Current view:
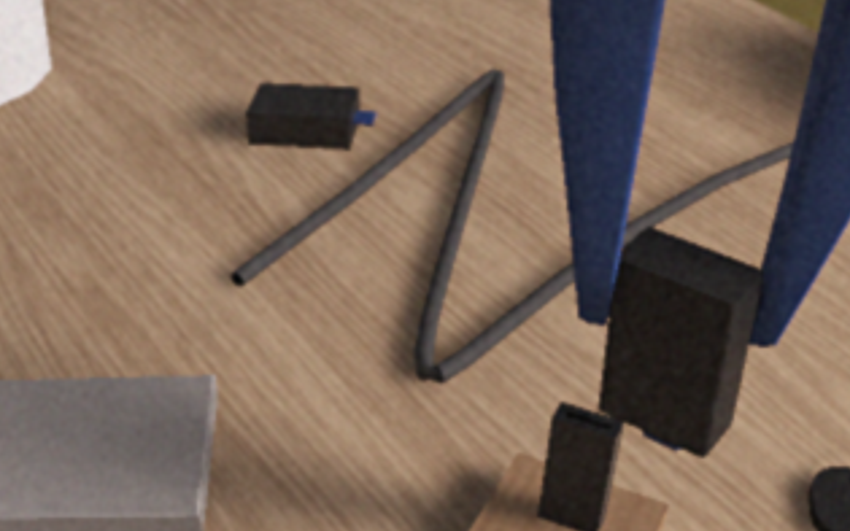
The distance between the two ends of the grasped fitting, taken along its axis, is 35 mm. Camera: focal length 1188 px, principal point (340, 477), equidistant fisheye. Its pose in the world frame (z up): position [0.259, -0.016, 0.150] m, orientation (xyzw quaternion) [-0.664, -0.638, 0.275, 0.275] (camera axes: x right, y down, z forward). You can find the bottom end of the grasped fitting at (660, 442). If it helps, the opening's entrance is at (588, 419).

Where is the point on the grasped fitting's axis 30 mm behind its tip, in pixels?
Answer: (685, 293)

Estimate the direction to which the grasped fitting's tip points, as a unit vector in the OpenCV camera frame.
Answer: [0.05, 0.73, 0.68]

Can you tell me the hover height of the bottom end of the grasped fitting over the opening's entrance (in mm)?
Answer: 1.4 mm

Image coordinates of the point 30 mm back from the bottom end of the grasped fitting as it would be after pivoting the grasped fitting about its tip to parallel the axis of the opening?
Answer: (692, 295)

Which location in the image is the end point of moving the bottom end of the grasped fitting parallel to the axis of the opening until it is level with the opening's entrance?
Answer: (659, 448)

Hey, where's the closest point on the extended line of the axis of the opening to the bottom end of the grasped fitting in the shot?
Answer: (589, 413)

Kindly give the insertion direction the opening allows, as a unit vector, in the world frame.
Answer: [0.00, 0.00, -1.00]

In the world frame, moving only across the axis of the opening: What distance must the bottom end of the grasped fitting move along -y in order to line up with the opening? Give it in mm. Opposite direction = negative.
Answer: 10.9

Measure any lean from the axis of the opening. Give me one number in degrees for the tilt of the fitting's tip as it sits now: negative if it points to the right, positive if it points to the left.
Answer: -2.1°

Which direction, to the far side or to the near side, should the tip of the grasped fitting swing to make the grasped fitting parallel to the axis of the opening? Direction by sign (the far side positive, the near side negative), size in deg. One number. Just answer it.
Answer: 0.5

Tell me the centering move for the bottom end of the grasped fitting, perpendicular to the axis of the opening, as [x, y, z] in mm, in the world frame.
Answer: [-7.7, -10.9, 0.0]

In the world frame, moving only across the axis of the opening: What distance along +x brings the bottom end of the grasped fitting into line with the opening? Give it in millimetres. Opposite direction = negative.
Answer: -7.7

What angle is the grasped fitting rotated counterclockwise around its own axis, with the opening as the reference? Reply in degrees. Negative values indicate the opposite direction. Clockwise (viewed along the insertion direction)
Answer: -11.4

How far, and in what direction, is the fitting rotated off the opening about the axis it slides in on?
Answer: 11.4 degrees clockwise

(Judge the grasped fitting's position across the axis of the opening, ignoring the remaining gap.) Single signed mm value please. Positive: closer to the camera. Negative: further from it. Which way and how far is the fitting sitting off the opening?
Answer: 3.6
